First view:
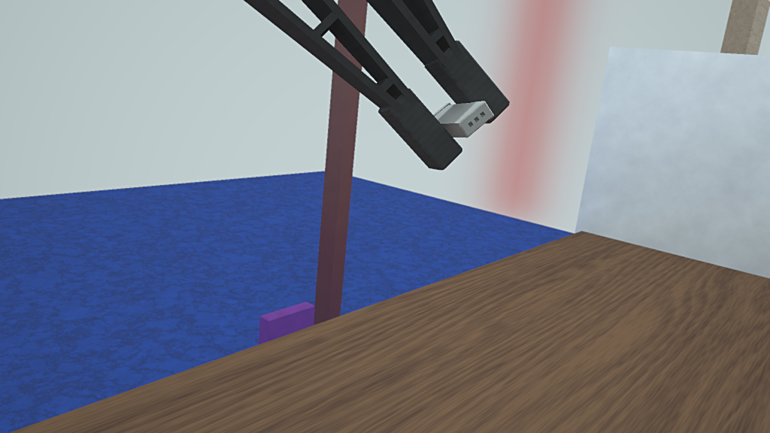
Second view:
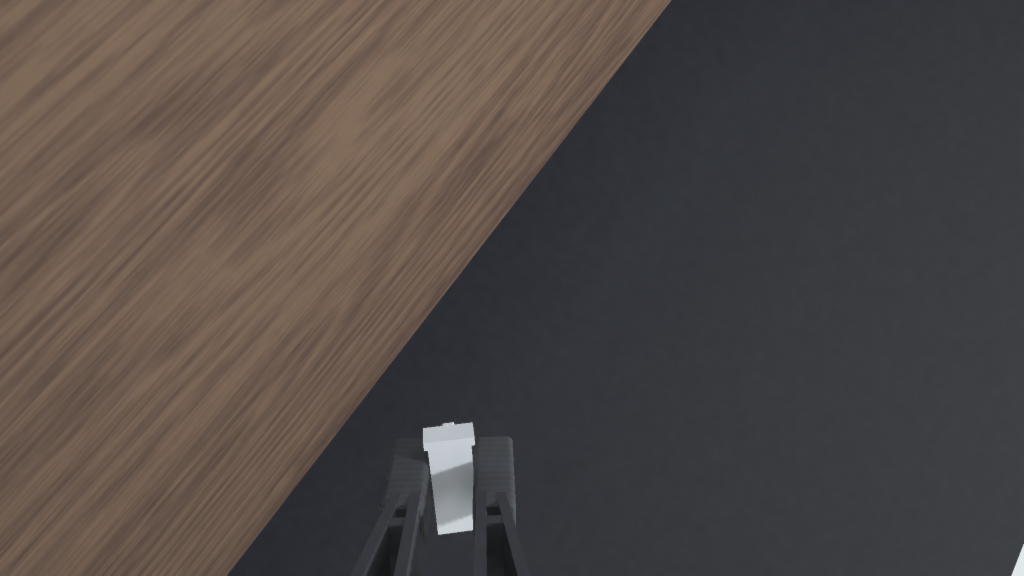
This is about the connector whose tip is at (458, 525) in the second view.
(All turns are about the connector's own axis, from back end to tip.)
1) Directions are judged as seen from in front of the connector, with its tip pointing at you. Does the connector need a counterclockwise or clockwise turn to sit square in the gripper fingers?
Counterclockwise

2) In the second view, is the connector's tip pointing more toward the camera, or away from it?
Away

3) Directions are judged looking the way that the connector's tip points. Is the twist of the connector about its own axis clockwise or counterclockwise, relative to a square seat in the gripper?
Counterclockwise

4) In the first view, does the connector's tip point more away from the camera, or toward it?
Toward

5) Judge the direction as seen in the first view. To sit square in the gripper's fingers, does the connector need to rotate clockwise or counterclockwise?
Counterclockwise
